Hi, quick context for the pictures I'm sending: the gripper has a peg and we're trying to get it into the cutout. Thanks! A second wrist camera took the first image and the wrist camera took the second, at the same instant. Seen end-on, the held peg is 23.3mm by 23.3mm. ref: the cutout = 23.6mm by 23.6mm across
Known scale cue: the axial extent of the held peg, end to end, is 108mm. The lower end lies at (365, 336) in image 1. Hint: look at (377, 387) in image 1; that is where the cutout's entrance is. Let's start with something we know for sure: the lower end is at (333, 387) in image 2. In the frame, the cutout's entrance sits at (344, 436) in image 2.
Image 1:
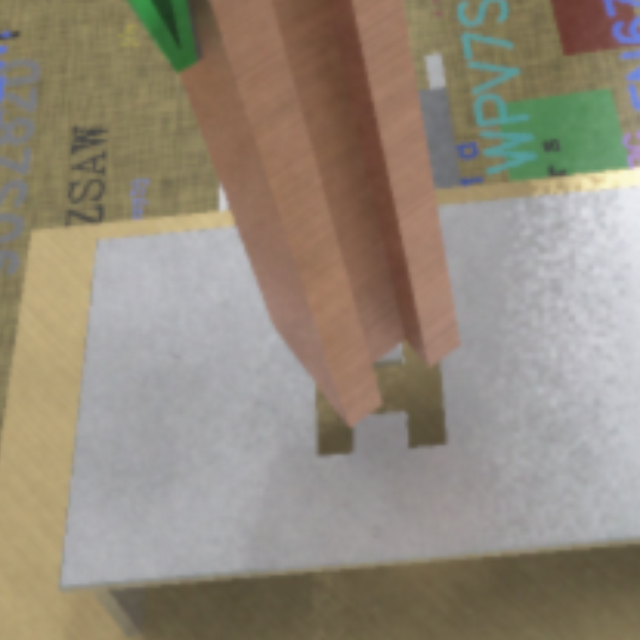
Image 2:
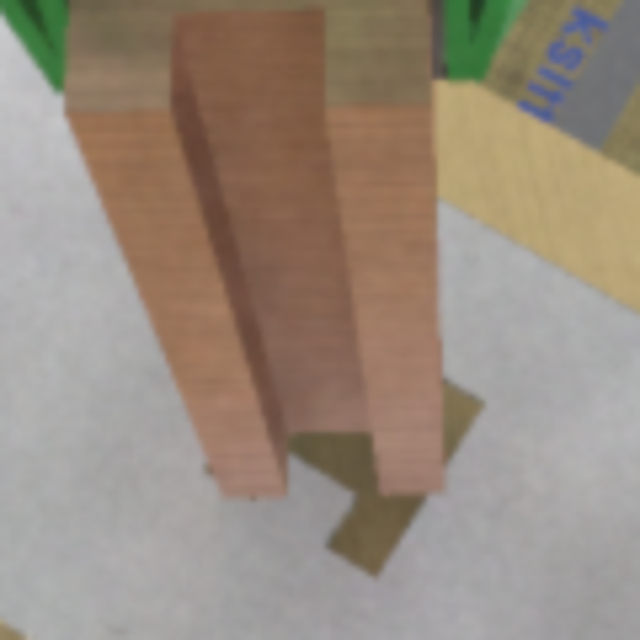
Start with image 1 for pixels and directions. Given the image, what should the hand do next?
Twist the peg 33 deg clockwise, as seen from its rear end. Then push it straight in.
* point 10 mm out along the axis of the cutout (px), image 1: (371, 362)
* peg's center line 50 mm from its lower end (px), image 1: (321, 174)
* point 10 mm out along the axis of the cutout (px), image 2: (339, 412)
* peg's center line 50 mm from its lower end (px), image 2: (304, 233)
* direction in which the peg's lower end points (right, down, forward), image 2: [0.01, 0.43, 0.90]
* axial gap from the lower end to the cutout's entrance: 20 mm
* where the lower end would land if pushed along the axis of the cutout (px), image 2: (343, 435)
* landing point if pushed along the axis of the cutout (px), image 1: (378, 387)
